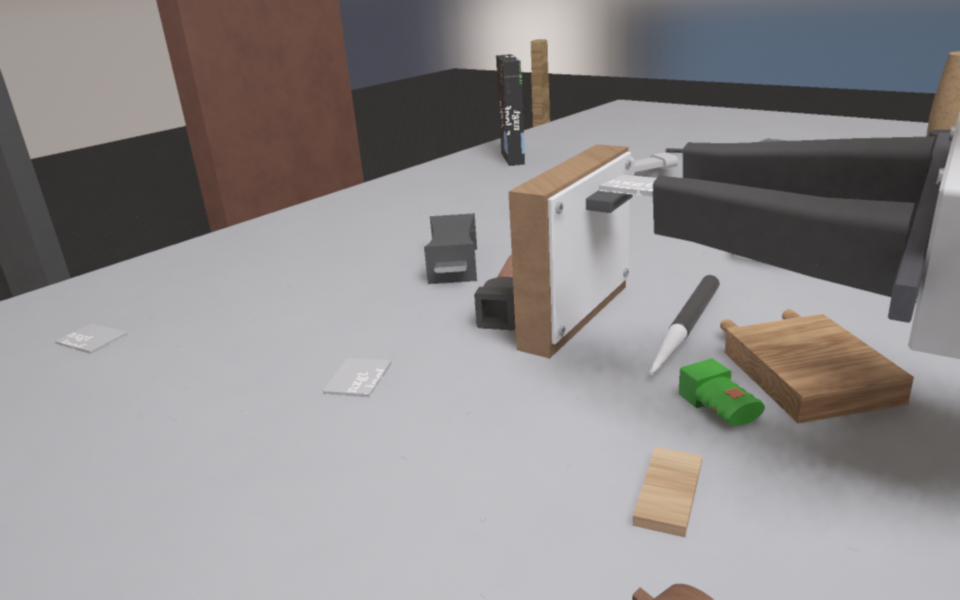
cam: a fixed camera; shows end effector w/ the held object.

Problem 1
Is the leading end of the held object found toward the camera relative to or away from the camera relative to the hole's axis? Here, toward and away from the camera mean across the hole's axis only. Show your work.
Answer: Leading end at (611, 182), hole at (622, 199)
Gap along the axis ≈ 20.2 mm
Pushed straight in, it lands at (567, 177)
Its miss has a component of 57.4 px toward the camera
Scale that way ≈ 0.88 px/mm
Offset = 57.4 / 0.88 = 65.2 mm
Final answer: Toward

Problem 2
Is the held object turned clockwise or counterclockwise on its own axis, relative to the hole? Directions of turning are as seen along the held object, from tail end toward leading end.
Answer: Clockwise

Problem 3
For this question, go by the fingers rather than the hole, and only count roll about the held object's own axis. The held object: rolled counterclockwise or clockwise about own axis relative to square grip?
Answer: Clockwise

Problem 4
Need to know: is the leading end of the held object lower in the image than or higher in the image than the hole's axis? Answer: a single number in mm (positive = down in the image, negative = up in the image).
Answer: -7.0

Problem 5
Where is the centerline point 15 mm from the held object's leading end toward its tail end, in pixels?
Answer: (645, 186)

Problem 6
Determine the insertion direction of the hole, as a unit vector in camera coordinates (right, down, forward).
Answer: [-0.83, -0.18, 0.52]

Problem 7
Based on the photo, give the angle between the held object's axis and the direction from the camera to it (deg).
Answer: 67°

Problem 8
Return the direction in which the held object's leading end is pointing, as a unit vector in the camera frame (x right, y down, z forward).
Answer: [-0.83, -0.18, 0.52]

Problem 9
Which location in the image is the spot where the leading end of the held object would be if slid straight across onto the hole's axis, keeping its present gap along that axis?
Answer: (661, 203)
